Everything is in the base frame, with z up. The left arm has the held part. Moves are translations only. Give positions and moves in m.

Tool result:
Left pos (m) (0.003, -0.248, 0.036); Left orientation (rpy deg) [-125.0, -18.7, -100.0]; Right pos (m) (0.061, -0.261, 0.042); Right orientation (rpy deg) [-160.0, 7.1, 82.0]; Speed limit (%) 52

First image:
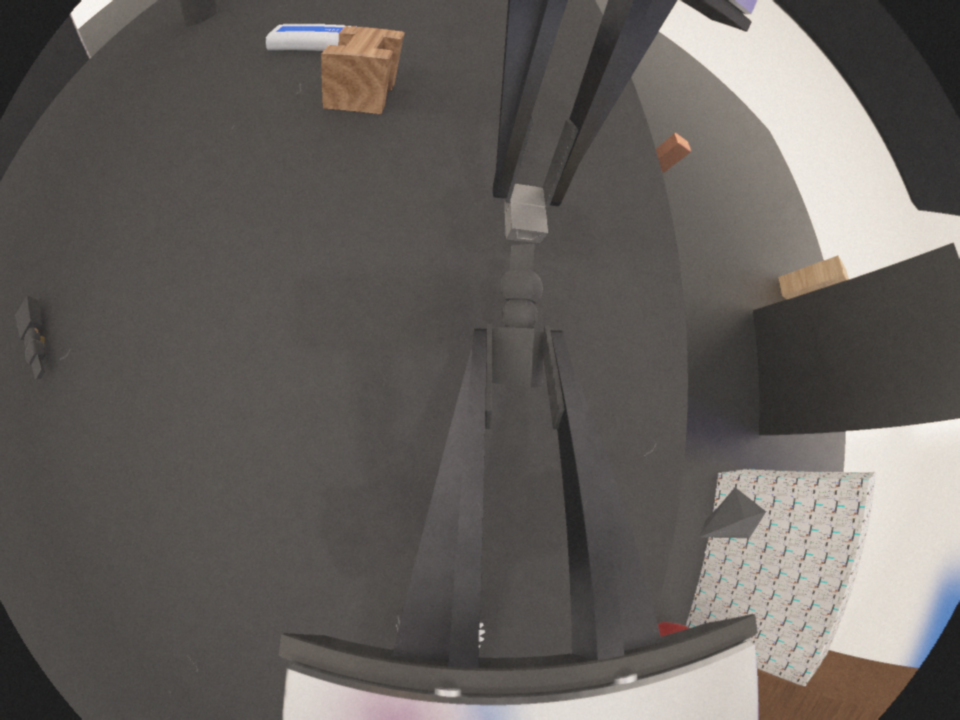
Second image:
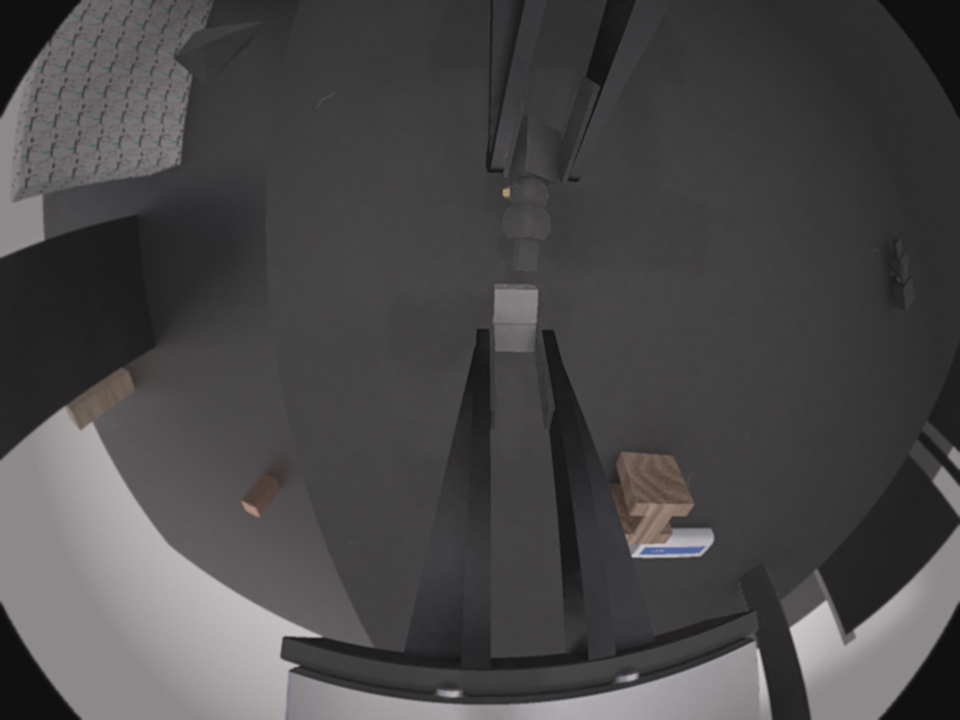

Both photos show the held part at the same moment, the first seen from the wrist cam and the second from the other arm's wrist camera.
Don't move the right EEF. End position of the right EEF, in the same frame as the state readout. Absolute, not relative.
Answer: (0.061, -0.261, 0.042)
